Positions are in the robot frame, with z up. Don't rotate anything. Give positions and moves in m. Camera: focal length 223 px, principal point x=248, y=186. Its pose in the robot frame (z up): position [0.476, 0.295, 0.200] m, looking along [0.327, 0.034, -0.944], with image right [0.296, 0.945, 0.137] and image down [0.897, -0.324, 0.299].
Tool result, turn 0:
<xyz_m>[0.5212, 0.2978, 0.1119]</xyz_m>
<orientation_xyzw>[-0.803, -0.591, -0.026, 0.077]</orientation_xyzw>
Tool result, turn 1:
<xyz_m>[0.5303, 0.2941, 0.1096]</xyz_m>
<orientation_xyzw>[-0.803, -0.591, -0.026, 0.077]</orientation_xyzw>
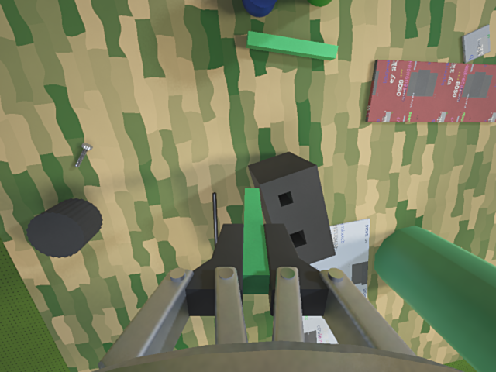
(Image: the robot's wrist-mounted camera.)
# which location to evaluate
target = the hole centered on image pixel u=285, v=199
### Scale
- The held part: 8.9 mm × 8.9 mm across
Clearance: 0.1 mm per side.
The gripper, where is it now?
[0.5303, 0.2941, 0.1096]
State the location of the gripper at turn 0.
[0.5212, 0.2978, 0.1119]
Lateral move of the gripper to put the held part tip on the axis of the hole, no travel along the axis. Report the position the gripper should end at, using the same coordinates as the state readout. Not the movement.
[0.5443, 0.3158, 0.1096]
